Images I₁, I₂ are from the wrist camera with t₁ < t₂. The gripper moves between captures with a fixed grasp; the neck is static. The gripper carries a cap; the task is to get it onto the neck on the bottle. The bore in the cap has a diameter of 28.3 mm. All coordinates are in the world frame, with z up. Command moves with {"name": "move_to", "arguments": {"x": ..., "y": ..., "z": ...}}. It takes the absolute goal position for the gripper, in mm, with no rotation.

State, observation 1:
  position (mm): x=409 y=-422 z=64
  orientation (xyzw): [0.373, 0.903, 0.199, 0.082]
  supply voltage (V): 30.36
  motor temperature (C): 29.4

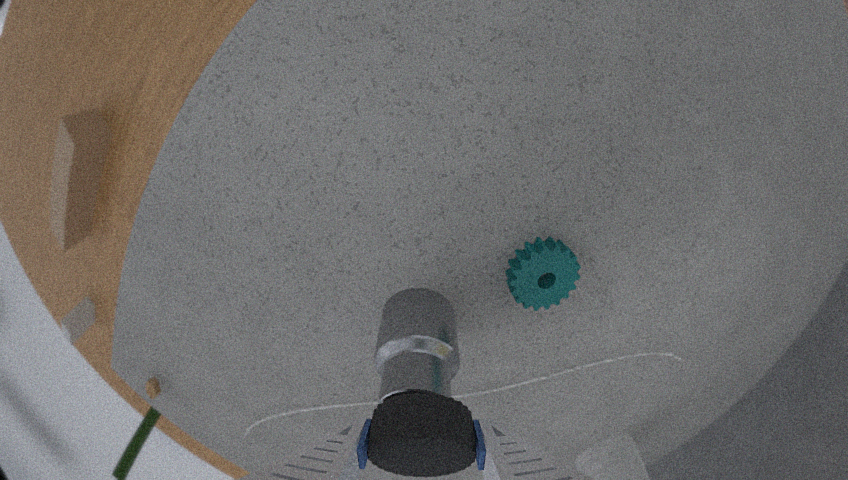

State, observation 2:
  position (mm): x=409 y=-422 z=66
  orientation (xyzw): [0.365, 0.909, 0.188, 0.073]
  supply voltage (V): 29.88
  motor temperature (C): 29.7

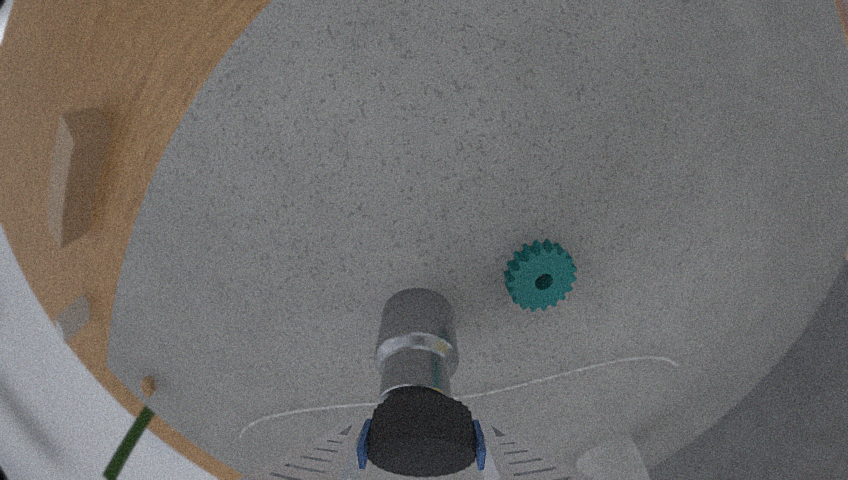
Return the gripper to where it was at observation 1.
{"name": "move_to", "arguments": {"x": 409, "y": -422, "z": 64}}

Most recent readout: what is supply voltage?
29.88 V
